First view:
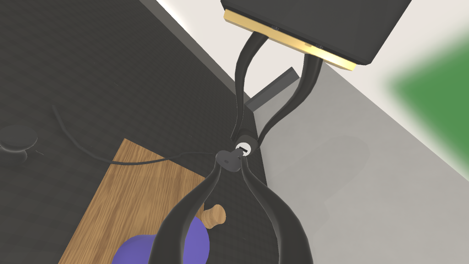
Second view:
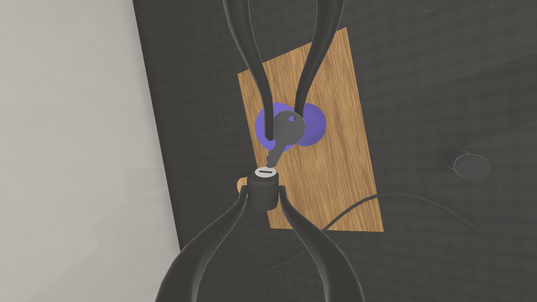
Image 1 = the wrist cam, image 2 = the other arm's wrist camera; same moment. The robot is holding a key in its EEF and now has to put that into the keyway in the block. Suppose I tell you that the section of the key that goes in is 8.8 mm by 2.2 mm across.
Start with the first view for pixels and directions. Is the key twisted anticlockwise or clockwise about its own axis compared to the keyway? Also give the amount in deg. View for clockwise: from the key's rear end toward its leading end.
Can't tell exactly from this view: somewhere between 6.0° clockwise and 23.0° anticlockwise. A closer look or another angle would help.
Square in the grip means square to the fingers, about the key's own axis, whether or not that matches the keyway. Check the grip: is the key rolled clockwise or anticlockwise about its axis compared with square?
clockwise
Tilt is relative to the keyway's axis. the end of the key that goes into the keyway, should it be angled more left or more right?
left
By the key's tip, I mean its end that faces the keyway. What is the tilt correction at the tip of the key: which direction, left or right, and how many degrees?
Left, 21.5°
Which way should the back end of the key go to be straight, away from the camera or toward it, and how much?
Away from the camera, 12.4 degrees.
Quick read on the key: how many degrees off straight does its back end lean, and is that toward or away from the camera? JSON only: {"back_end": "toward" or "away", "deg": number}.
{"back_end": "toward", "deg": 12.4}
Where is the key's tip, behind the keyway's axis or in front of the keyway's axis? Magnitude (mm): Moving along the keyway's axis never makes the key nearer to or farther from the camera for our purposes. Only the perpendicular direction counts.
1 mm in front
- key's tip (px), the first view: [241, 150]
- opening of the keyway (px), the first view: [243, 149]
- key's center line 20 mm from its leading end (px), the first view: [233, 156]
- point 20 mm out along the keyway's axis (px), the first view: [244, 159]
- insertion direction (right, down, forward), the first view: [-0.01, -0.34, 0.94]
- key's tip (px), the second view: [267, 166]
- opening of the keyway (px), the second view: [265, 171]
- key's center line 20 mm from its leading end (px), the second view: [280, 141]
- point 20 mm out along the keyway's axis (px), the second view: [265, 145]
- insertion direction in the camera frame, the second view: [0.01, 0.91, 0.41]
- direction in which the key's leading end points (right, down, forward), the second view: [-0.41, 0.83, 0.37]
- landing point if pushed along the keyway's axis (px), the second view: [267, 172]
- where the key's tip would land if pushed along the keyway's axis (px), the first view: [241, 148]
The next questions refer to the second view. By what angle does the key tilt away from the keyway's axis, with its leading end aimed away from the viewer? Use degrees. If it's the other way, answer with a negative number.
0.5
